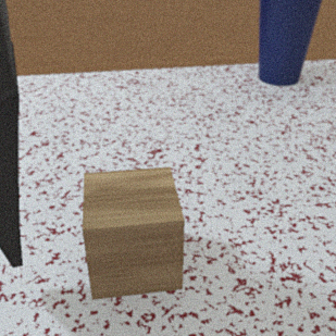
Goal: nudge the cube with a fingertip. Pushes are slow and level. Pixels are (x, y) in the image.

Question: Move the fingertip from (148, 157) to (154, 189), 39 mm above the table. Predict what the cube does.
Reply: It slides, and turns clockwise by about 15° (seen from above).
